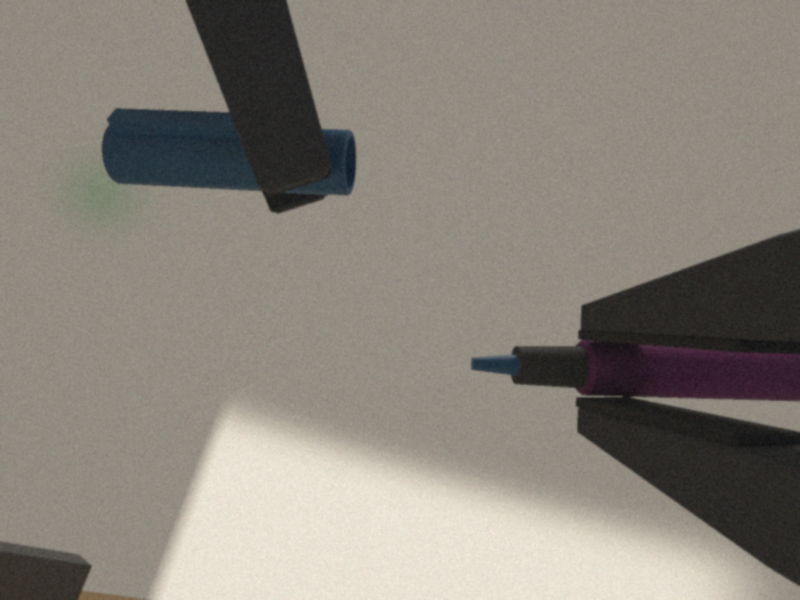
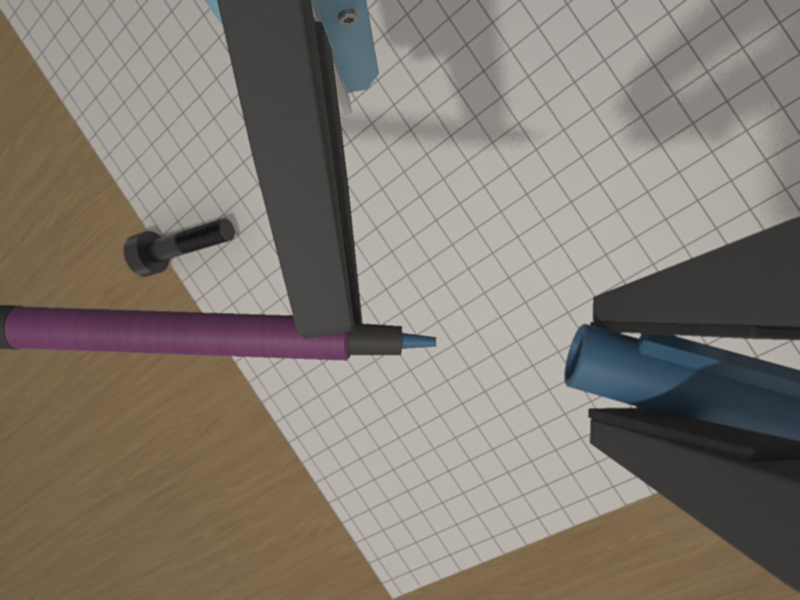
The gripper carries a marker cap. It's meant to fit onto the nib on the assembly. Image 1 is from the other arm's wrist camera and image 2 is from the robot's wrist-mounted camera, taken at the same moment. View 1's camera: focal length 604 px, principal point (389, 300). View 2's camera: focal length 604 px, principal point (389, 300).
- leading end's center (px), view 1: (350, 163)
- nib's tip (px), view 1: (472, 363)
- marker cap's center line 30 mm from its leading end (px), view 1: (168, 155)
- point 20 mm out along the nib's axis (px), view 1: (345, 359)
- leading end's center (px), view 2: (574, 354)
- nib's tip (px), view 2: (436, 341)
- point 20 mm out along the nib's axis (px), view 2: (535, 345)
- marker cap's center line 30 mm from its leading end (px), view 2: (776, 411)
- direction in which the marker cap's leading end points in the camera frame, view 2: [-0.96, -0.27, 0.11]
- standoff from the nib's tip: 20 mm
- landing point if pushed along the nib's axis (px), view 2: (438, 349)
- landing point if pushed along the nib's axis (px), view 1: (479, 172)
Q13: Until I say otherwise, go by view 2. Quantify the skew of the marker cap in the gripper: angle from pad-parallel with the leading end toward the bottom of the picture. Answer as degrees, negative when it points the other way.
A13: -14
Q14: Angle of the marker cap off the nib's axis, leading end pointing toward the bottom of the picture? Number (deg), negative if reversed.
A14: -14
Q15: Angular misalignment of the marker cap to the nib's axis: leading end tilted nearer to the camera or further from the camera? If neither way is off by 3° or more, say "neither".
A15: neither
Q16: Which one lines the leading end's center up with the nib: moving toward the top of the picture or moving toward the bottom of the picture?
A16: up
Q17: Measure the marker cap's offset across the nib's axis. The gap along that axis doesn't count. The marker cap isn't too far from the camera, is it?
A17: No, it isn't.
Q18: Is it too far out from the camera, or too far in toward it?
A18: Too far in toward the camera, 30 mm.
